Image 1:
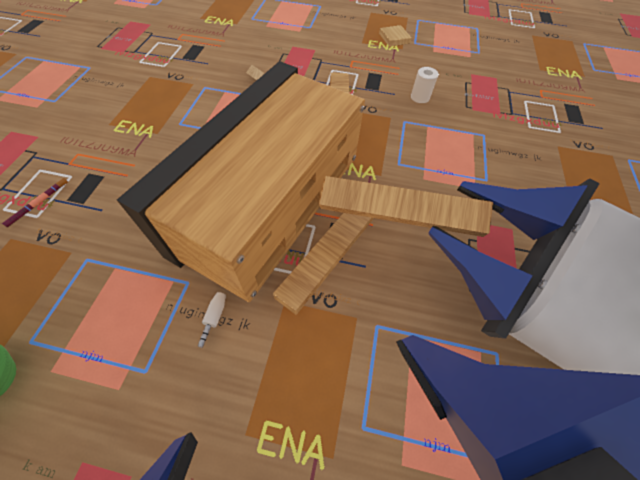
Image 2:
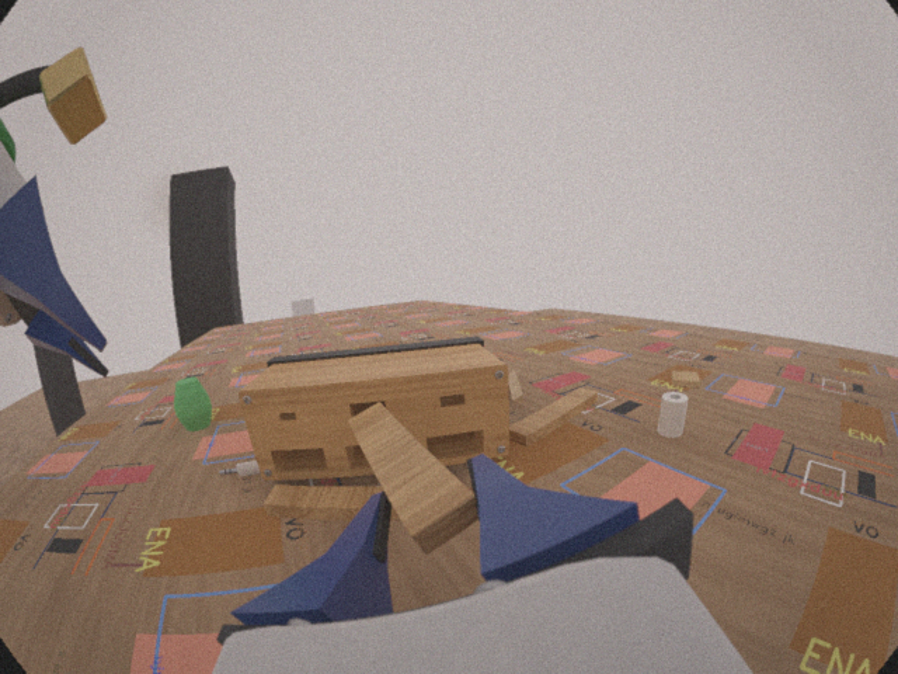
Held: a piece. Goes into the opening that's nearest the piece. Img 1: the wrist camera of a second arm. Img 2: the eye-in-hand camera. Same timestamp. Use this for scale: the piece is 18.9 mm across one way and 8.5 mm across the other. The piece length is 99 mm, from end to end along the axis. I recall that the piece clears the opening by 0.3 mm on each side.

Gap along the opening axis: 11 mm

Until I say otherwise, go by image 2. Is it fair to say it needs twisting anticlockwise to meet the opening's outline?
No
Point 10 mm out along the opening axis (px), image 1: x=321, y=192
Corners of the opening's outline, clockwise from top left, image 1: x=316, y=171, x=315, y=181, x=300, y=200, x=300, y=191
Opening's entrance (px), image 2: x=368, y=410

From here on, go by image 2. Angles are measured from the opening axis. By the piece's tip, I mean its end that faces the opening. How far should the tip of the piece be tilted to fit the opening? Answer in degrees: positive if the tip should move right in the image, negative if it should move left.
+14°

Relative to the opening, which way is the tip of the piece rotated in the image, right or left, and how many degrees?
Left, 14 degrees

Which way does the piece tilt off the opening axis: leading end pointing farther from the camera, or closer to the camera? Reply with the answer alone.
Farther

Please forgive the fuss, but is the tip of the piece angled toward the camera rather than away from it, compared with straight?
No
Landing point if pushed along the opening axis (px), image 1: x=308, y=185
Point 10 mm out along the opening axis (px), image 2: x=367, y=417
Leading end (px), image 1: x=322, y=192
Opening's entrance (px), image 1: x=308, y=186
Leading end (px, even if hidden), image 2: x=367, y=417
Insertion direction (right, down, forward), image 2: [-0.18, -0.16, 0.97]
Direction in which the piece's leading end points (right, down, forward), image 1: [-0.97, -0.19, 0.17]
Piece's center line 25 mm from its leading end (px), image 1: x=361, y=199
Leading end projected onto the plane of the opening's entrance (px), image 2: x=368, y=409
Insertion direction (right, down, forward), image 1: [-0.87, -0.44, 0.24]
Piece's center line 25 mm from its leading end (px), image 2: x=378, y=433

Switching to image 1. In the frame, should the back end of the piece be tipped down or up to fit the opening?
down

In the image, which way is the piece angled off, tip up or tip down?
Tip down
